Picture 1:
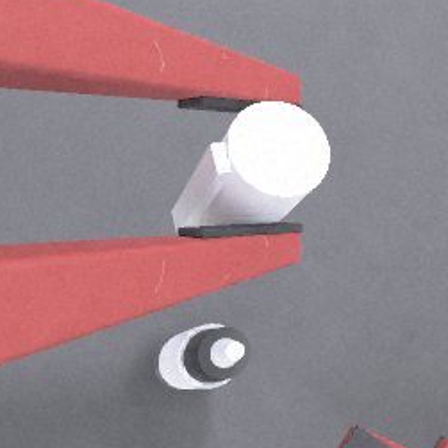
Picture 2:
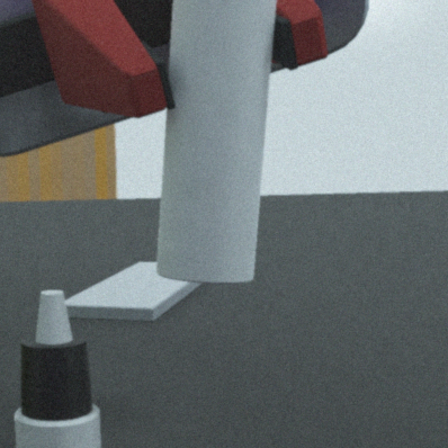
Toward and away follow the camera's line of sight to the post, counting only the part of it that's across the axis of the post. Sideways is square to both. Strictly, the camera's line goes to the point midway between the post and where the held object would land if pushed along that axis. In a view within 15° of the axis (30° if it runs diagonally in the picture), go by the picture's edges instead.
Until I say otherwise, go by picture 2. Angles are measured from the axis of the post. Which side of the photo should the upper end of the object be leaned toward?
The left.
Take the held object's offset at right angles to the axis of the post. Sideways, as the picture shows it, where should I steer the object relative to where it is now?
Further left
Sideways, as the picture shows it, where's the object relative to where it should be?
Too far right
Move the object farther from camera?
No
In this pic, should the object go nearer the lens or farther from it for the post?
Nearer
